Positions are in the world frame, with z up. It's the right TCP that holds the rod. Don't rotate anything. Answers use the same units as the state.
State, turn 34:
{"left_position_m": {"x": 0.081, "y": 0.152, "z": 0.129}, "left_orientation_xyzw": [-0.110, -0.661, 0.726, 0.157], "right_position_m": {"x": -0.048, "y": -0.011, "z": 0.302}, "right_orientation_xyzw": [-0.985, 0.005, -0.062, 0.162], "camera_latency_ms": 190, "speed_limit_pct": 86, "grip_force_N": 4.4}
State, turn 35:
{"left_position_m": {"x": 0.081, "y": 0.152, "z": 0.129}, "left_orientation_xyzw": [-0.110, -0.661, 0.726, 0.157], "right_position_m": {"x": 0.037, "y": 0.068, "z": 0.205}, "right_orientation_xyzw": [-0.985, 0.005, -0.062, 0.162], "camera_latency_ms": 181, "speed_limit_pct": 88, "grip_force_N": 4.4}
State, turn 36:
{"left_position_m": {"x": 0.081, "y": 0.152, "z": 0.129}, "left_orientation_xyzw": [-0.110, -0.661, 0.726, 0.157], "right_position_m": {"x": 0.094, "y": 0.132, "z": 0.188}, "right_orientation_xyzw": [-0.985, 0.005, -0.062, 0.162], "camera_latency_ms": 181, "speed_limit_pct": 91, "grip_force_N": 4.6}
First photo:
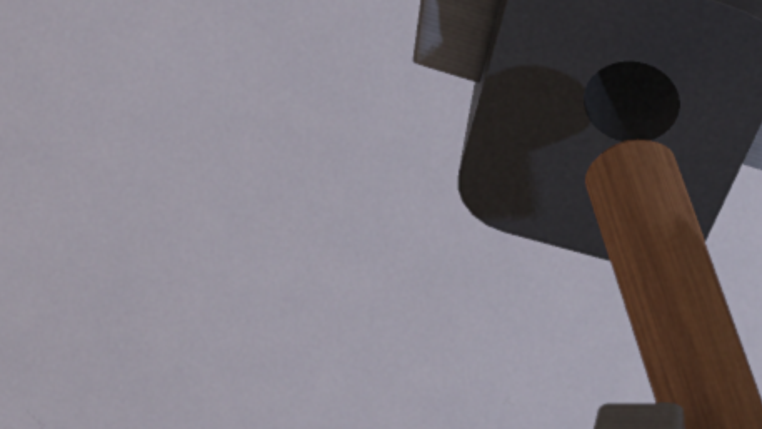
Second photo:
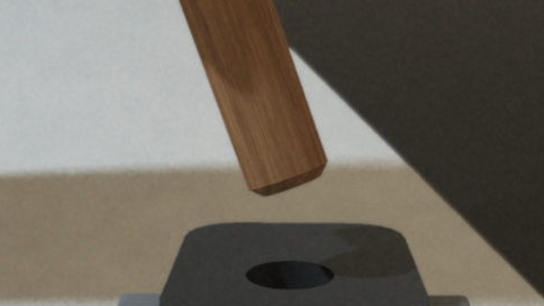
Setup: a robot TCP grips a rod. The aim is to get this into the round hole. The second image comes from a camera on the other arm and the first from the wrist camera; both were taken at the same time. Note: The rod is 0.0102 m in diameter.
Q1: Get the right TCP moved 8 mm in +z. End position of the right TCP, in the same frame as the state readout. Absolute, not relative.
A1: {"x": 0.094, "y": 0.132, "z": 0.196}
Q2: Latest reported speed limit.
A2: 91%
